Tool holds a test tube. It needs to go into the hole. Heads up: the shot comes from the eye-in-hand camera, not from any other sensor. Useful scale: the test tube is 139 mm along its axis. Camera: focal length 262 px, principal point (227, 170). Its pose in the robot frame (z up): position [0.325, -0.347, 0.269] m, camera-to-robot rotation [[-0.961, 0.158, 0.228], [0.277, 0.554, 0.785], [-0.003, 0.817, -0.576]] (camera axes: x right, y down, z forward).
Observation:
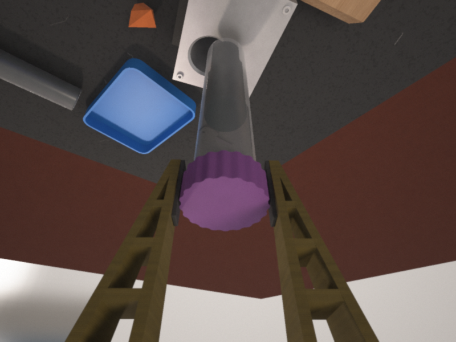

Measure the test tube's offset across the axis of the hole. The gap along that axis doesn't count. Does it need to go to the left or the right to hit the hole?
left

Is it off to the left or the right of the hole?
right

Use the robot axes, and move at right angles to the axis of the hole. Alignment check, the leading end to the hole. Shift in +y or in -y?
+y

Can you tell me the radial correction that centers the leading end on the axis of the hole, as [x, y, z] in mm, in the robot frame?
[14.3, 3.2, 0.0]

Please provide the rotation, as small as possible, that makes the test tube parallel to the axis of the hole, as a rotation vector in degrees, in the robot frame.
[-8, 3, 0]

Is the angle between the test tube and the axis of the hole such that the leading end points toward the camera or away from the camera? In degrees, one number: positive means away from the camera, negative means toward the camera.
9

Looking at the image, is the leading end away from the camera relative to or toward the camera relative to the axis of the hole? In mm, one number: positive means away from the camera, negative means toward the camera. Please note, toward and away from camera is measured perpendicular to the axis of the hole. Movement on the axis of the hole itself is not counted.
-8.0

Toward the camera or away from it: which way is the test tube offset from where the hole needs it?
Toward

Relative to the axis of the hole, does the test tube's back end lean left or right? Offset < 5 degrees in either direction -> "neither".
neither

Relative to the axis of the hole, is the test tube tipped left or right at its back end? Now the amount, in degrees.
0 degrees
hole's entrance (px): (210, 57)
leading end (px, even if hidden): (225, 56)
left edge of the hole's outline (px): (190, 56)
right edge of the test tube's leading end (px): (242, 57)
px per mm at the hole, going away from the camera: 1.2
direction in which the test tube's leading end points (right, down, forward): [0.00, -0.72, 0.69]
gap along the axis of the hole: 10.2 mm
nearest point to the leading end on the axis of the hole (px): (209, 65)
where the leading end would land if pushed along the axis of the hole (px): (226, 49)
